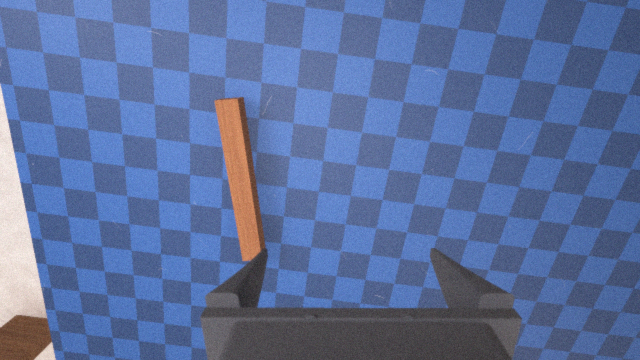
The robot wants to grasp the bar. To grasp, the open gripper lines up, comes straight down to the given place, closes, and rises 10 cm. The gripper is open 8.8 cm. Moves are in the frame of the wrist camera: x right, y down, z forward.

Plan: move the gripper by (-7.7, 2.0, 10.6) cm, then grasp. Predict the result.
It's held firmly, and lifts cleanly.

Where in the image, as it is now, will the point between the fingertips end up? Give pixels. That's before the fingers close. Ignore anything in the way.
(249, 247)

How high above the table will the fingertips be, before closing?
0.6 cm
